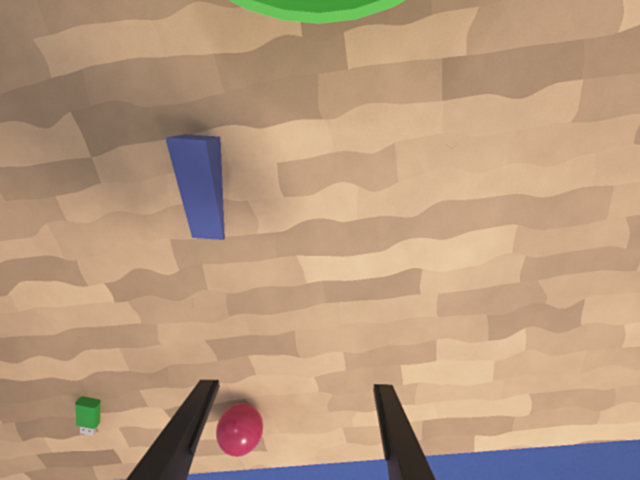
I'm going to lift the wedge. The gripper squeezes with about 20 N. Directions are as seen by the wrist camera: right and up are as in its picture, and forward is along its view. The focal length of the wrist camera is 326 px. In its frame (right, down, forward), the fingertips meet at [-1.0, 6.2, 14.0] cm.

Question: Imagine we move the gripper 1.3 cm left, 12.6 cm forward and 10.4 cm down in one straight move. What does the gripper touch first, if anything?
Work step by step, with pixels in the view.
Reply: Path of the gripper's tip: [296, 384] to [291, 443]
Height above the table: 10.6 cm to 2.7 cm
After 14.8 cm, a finger hits the ball at [241, 439].
Answer: The ball

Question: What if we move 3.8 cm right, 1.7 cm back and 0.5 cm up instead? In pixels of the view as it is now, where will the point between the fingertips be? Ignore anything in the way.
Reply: [392, 392]

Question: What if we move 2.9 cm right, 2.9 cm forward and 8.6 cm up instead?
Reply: [355, 193]

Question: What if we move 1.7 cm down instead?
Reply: [296, 424]

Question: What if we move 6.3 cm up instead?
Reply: [296, 236]
